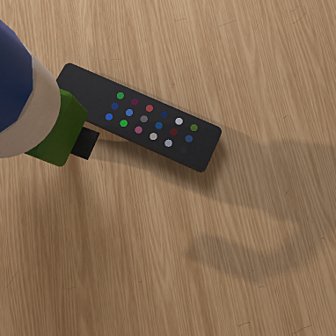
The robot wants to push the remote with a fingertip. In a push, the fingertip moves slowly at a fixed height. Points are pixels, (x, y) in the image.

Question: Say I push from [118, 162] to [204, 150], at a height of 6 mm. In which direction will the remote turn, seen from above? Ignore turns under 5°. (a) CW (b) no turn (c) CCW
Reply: c
